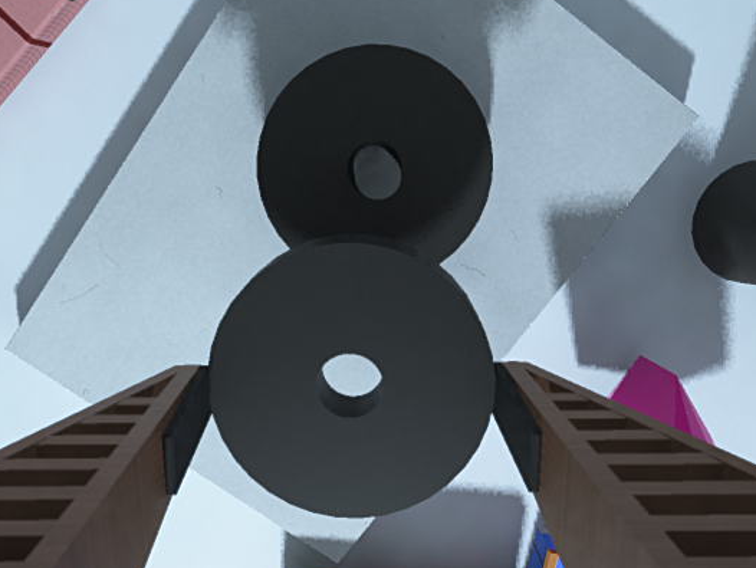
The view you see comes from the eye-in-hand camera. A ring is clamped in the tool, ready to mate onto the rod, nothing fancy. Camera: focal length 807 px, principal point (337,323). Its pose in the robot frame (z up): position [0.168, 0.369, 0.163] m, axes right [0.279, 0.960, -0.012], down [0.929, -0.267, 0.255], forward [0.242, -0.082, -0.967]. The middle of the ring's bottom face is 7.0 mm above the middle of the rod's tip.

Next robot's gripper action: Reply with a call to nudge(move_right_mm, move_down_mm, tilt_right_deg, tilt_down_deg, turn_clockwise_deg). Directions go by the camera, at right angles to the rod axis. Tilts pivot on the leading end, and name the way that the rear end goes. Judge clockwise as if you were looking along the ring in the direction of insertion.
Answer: nudge(3.8, -28.8, 3, 1, 0)

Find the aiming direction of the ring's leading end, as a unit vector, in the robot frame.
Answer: [0.04, 0.05, -1.00]

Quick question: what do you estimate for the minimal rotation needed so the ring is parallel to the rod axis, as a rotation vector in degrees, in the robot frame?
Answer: [-3, 2, 0]

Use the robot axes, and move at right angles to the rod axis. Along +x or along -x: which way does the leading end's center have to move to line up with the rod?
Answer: -x
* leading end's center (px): (353,366)
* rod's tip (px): (378,176)
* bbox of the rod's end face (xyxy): [354, 152, 401, 199]
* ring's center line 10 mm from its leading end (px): (349,386)
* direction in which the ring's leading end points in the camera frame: [0.07, -0.23, 0.97]
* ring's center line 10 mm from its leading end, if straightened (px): (353,387)
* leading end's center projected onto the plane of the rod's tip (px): (352,353)
